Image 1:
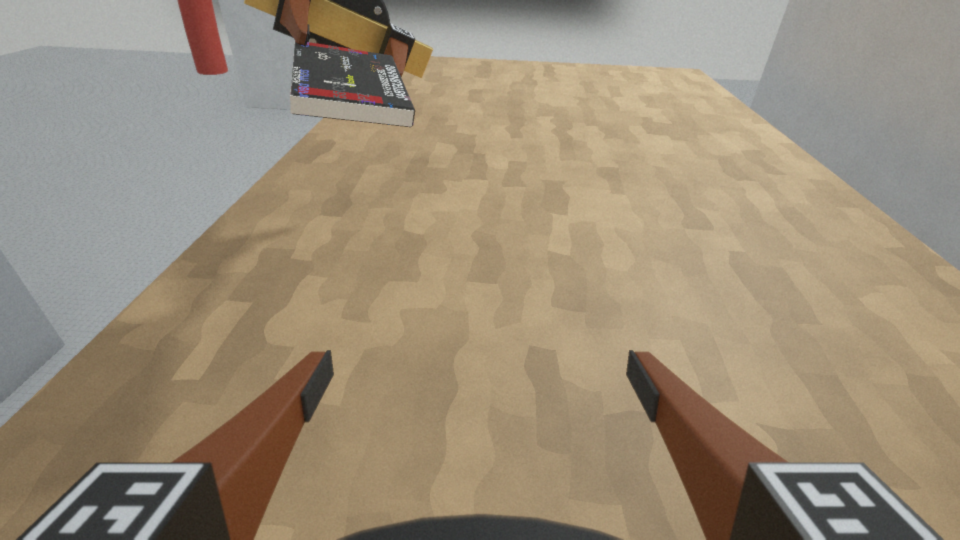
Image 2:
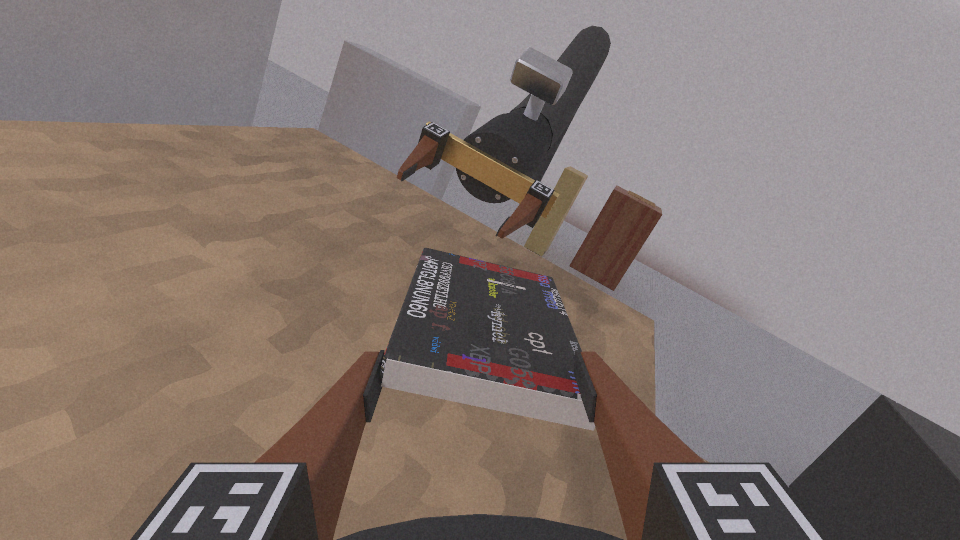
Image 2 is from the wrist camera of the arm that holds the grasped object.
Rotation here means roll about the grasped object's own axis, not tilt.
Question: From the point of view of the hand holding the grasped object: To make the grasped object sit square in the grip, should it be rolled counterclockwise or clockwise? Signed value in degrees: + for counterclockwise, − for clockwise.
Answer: +14
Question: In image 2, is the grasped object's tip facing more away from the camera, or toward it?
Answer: Away
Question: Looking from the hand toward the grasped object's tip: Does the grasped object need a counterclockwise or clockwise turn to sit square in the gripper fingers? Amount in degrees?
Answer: Counterclockwise, 14 deg
